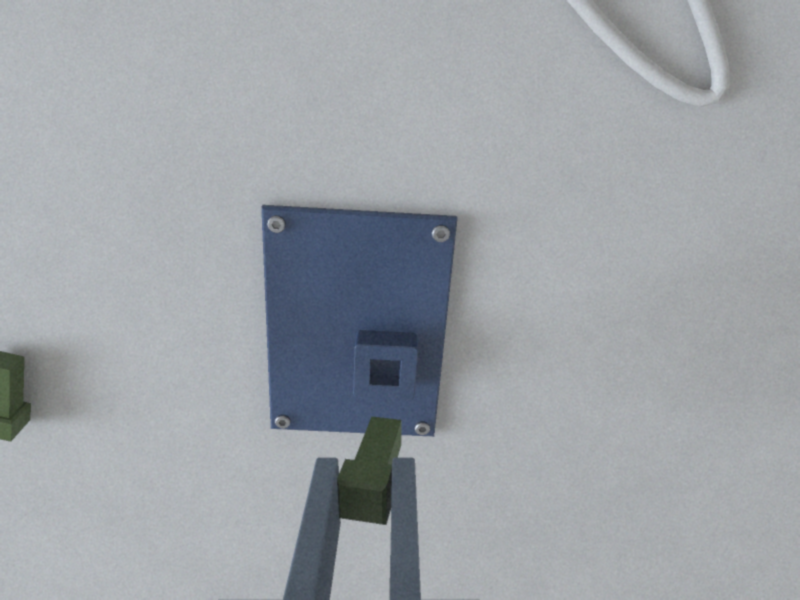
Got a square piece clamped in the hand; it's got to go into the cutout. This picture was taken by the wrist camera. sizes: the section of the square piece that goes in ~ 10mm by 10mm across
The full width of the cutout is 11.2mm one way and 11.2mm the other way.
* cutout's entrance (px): [385, 373]
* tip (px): [386, 430]
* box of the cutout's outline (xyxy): [369, 359, 401, 386]
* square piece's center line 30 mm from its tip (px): [364, 494]
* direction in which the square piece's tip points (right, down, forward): [0.19, -0.41, 0.89]
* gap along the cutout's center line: 31.4 mm
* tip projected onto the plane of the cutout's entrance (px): [388, 377]
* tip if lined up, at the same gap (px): [382, 426]

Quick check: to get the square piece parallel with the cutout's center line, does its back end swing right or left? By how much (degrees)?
right, 11 degrees

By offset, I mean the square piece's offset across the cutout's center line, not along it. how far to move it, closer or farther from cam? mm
closer, 1.8 mm

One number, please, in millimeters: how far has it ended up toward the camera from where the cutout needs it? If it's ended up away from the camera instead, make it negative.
-1.8 mm
